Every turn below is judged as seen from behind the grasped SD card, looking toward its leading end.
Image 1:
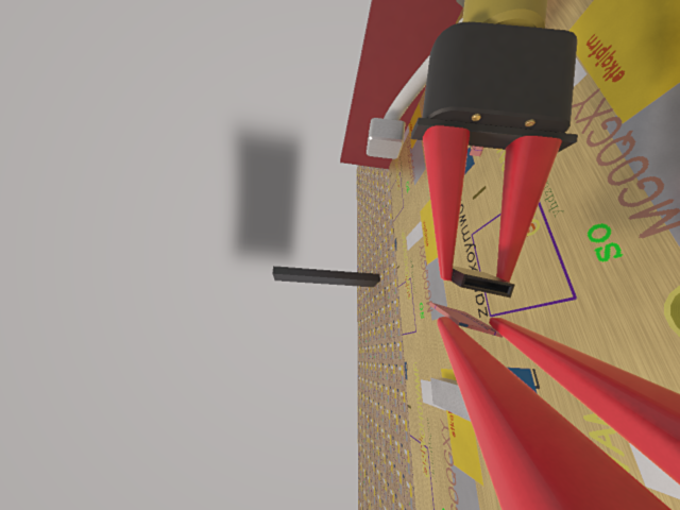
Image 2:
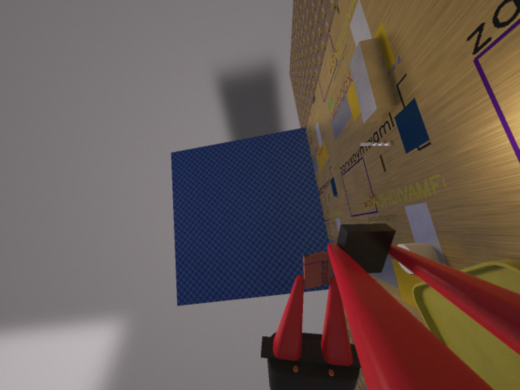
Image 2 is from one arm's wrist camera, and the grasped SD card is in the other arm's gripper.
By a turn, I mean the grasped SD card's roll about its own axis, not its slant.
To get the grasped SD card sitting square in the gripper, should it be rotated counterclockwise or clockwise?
Counterclockwise

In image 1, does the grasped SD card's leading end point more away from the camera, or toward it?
Away
